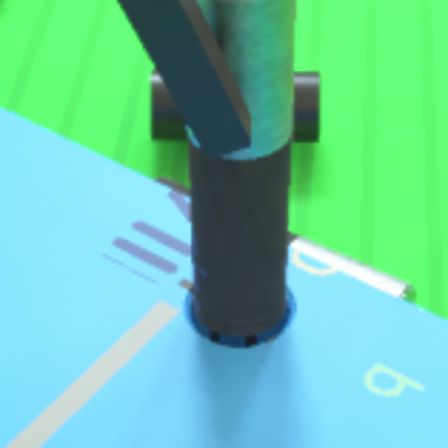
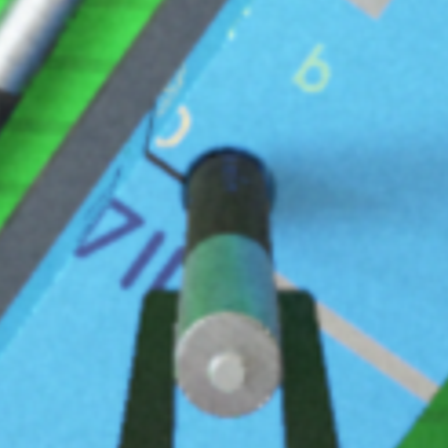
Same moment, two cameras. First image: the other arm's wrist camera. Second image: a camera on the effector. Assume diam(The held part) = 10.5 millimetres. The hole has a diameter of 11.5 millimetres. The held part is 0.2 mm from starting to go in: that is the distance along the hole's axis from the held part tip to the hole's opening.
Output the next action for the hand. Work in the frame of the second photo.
It's lined up and straight, so push it straight in.

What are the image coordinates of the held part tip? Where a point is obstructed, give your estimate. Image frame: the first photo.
(239, 305)

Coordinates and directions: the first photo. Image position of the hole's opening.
(239, 306)

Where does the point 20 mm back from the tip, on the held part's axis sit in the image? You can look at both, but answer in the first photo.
(239, 169)

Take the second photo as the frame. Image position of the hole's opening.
(228, 192)

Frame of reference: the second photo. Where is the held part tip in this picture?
(227, 192)

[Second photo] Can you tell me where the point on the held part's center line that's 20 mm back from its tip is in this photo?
(228, 258)

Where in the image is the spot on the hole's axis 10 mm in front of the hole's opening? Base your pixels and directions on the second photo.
(228, 222)

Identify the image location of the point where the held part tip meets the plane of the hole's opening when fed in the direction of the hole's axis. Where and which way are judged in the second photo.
(227, 192)

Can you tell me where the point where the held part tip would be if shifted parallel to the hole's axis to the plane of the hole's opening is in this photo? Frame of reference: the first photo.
(239, 306)

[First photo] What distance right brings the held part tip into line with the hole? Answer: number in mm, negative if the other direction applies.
0.0

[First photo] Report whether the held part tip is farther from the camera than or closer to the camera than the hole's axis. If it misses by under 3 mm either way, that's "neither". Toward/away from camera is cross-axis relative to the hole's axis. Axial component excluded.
neither
